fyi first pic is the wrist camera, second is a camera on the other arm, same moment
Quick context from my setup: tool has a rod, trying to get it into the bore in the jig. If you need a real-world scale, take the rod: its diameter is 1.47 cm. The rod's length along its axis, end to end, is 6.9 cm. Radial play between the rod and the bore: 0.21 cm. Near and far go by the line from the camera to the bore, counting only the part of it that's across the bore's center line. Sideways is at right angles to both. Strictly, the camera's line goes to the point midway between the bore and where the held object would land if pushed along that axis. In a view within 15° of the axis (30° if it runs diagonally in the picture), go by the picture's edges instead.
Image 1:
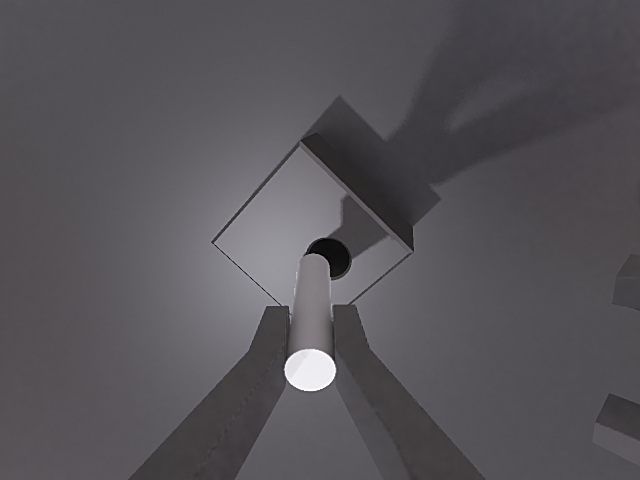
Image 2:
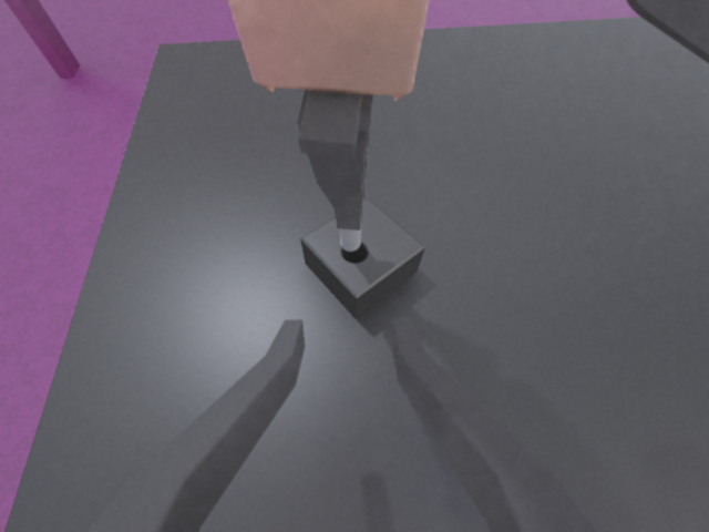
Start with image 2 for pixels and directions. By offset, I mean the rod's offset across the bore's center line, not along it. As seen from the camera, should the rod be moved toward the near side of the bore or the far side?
near
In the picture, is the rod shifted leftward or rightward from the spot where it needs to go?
It's shifted leftward.
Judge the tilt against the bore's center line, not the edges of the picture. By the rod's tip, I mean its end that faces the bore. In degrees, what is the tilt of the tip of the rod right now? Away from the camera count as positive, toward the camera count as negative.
+11°
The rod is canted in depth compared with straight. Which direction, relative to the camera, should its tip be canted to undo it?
Toward the camera
